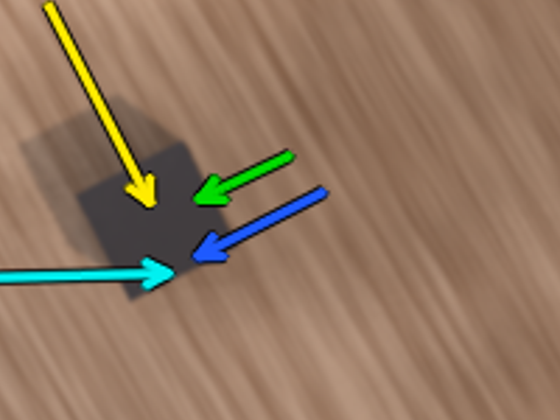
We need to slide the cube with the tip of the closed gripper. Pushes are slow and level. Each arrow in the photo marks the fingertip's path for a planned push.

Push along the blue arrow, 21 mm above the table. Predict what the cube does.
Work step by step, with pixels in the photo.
The push goes from (322, 192) to (198, 256).
In the photo, it goes mostly left.
The center of mass is at (159, 219).
The push's line passes below the center of mass.
Pushing left, below the center of mass, turns it clockwise.
Answer: It slides, and turns clockwise by about 35° (seen from above).
